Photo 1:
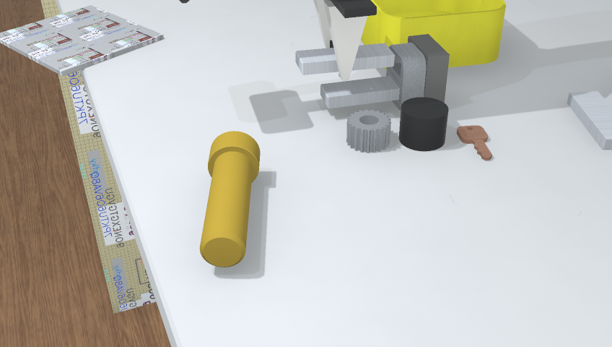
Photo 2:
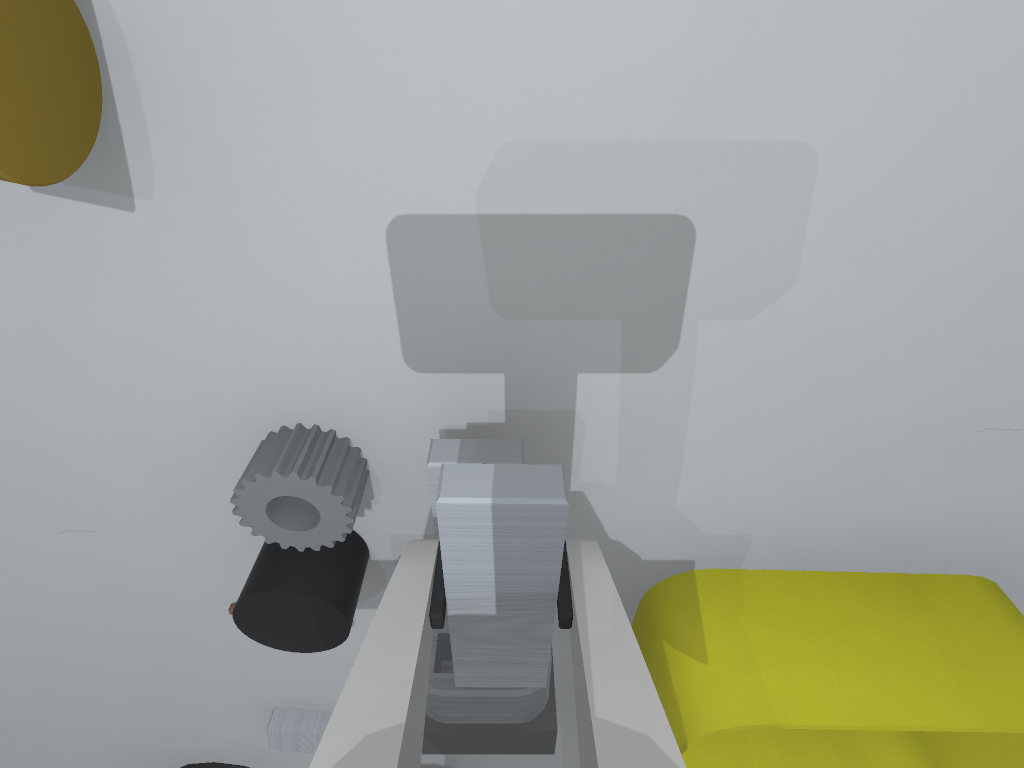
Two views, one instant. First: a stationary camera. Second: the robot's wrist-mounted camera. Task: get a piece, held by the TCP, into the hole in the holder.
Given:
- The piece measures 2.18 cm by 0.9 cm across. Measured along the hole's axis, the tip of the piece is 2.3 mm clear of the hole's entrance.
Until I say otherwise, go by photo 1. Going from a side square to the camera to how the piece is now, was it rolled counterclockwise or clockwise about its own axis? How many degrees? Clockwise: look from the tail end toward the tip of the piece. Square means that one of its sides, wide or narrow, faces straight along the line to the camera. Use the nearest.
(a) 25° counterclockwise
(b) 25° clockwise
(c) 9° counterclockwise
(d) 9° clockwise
b
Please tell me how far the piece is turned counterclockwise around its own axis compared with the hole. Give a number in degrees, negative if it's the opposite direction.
0
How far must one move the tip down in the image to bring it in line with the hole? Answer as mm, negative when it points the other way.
7
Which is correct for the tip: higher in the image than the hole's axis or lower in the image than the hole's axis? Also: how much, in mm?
higher, 7 mm
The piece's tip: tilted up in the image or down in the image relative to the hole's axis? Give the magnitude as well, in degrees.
down, 1°
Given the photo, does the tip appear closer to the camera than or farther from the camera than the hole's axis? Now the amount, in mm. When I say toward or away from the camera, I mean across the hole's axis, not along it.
farther, 3 mm
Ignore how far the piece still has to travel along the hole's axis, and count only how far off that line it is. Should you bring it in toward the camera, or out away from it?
In toward the camera
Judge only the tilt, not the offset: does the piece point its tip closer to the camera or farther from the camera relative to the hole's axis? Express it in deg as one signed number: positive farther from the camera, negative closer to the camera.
0
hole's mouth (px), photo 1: (395, 64)
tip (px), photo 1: (390, 54)
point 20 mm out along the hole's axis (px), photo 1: (368, 67)
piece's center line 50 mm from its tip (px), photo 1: (323, 60)
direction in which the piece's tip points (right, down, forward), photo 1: [0.97, -0.12, 0.19]
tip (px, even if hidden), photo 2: (501, 669)
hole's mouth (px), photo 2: (480, 652)
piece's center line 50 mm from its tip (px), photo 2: (502, 544)
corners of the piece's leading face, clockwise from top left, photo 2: (460, 653), (541, 653), (543, 686), (458, 685)
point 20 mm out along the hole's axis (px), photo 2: (477, 609)
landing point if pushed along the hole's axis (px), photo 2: (501, 673)
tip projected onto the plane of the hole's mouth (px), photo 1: (393, 54)
